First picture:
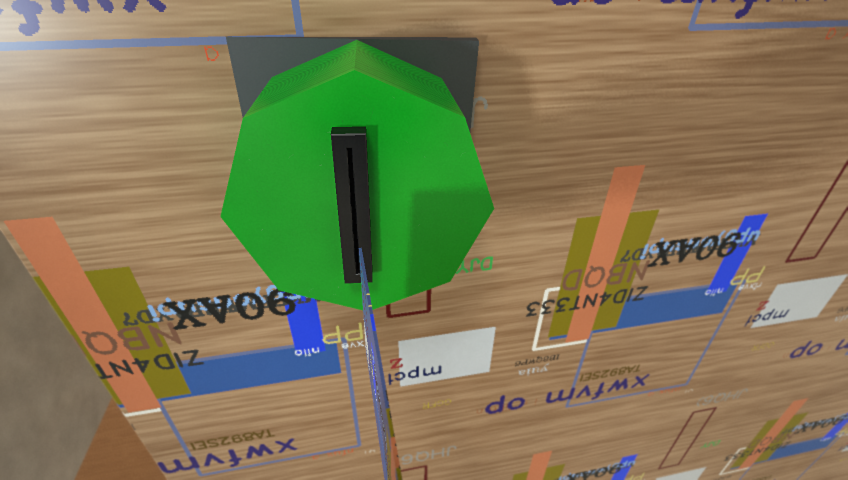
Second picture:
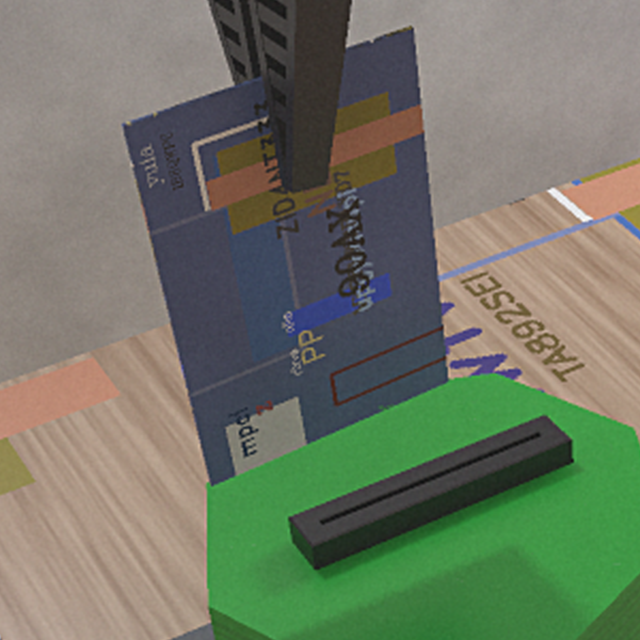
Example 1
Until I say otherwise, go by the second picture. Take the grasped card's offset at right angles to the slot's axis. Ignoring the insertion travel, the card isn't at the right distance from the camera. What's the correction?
Move it farther from the camera.
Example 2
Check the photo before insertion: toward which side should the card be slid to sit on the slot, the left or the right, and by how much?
The right, 19.9 mm
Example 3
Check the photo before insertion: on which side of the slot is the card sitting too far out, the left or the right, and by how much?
The left, 19.9 mm
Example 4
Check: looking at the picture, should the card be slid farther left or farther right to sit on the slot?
Farther right
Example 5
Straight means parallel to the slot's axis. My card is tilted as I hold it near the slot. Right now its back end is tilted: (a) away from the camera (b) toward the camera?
b
